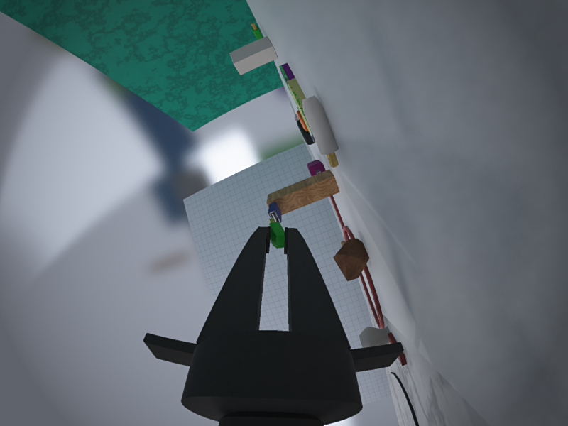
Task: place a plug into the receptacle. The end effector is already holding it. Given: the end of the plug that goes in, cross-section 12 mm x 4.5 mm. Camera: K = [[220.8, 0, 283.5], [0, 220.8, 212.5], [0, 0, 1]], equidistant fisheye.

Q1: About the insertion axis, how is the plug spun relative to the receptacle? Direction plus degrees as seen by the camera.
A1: CW 27°

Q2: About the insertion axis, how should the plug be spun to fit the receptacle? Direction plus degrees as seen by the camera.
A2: CCW 27°

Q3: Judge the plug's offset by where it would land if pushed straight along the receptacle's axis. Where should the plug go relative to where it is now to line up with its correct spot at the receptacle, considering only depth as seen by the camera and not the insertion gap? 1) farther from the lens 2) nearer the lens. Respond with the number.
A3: 2

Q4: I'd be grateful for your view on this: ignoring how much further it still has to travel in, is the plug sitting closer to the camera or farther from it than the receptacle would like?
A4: farther

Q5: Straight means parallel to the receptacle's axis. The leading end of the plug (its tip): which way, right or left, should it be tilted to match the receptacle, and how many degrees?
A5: Right, 16°

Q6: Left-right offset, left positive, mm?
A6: 3.1 mm

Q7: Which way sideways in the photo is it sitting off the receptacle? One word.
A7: left

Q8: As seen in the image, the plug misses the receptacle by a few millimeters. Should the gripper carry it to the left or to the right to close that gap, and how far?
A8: To the right, 3.1 mm
